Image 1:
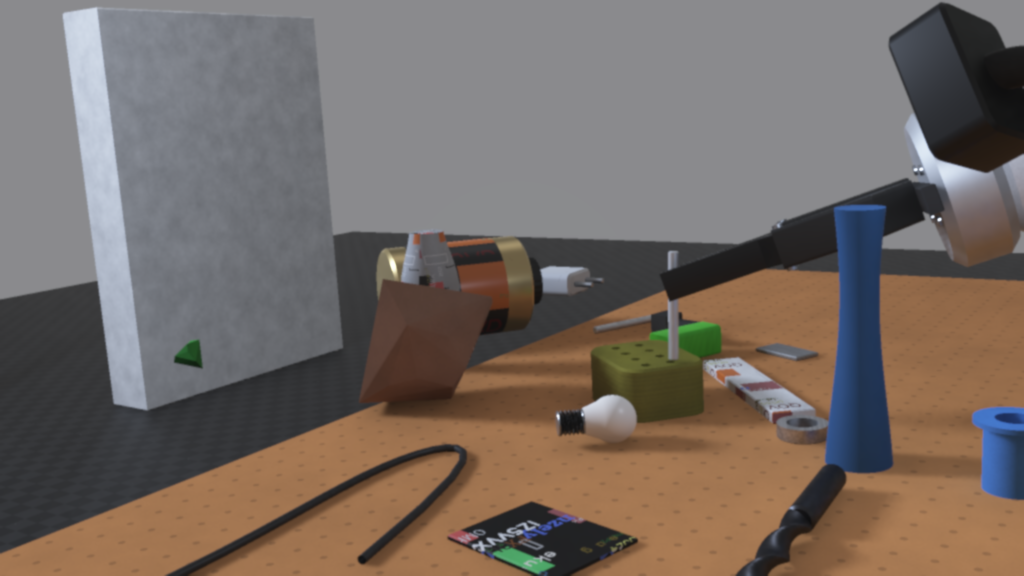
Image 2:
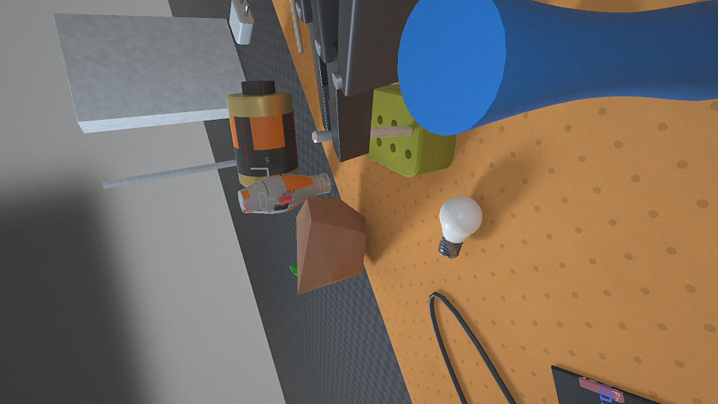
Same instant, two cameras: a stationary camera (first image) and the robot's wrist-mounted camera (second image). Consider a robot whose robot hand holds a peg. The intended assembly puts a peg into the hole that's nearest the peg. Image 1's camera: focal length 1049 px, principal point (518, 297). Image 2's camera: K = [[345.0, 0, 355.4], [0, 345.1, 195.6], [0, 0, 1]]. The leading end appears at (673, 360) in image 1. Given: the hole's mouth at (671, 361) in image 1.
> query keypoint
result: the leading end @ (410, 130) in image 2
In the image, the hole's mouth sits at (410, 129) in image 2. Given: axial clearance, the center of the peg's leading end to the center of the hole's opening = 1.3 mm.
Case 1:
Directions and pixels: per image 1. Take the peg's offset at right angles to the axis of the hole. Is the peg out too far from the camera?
No

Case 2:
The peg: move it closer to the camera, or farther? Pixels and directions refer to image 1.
Farther

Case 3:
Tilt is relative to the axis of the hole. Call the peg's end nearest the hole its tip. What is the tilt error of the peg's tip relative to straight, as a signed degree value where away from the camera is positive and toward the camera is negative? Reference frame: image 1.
-4°

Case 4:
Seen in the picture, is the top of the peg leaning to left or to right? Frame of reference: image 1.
right
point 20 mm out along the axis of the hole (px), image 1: (669, 321)
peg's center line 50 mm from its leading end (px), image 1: (673, 257)
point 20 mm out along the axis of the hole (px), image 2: (378, 134)
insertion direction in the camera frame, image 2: [0.85, -0.22, 0.49]
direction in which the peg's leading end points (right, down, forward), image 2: [0.87, -0.14, 0.46]
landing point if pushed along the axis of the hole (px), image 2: (412, 129)
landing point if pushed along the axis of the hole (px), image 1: (673, 362)
